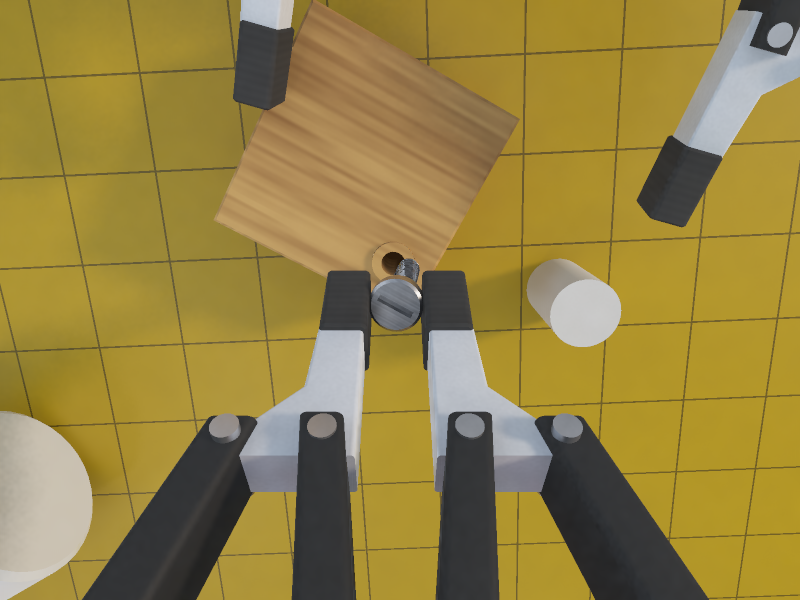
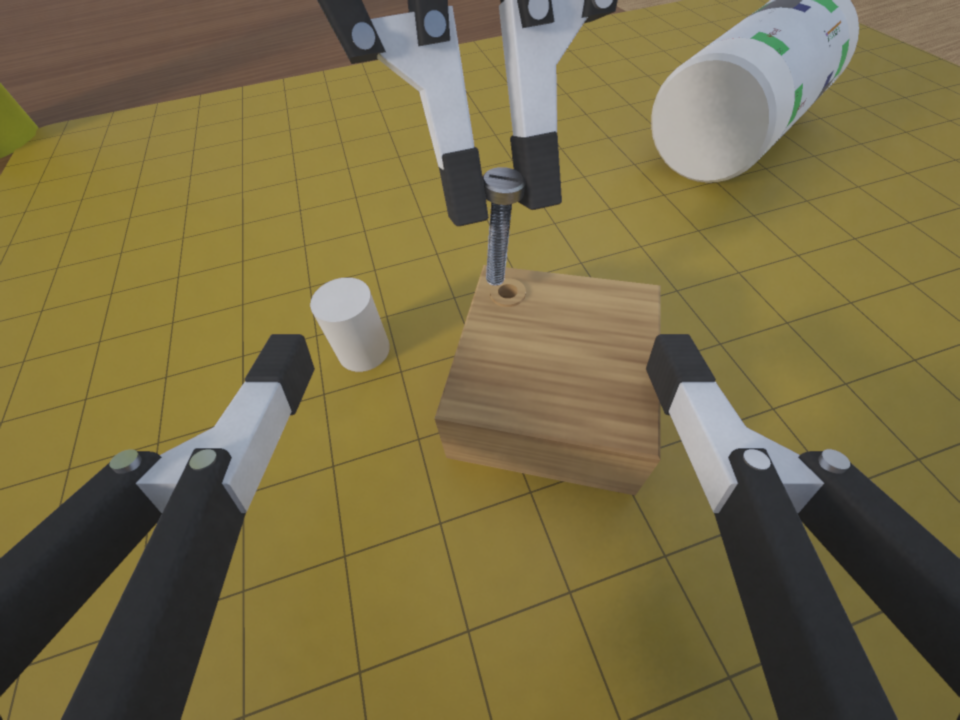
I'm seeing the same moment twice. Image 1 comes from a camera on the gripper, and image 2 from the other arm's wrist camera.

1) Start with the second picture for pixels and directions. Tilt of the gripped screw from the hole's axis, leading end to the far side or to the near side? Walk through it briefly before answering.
If it were straight, the gripped screw would be seen about 45° from end-on
It's seen about 47° from end-on
Its rear end leans 47 - 45 = 2° to the far side, so its leading end points to the near side
Answer: near side

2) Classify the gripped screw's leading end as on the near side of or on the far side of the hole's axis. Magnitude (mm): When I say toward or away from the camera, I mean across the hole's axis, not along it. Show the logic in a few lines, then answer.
Leading end at [495, 279], hole at [507, 291]
Gap along the axis ≈ 6.5 mm
Pushed straight in, it lands at [495, 293]
Its miss has a component of 2.3 px to the near side
Scale that way ≈ 2.19 px/mm
Offset = 2.3 / 2.19 = 1.1 mm
Answer: 1.1 mm to the near side
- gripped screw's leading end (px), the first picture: [408, 269]
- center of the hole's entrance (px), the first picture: [393, 263]
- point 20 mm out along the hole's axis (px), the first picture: [392, 280]
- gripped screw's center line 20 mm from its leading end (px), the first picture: [402, 287]
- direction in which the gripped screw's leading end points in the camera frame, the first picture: [0.10, -0.27, 0.96]
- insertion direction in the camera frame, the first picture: [0.00, -0.27, 0.96]
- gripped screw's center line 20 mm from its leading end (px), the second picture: [499, 228]
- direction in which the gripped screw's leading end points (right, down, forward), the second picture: [-0.04, 0.60, 0.80]
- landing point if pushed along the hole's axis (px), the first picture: [408, 263]

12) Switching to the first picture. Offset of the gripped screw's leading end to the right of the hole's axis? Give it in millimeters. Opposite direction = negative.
4.2

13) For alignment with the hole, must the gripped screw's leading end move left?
yes
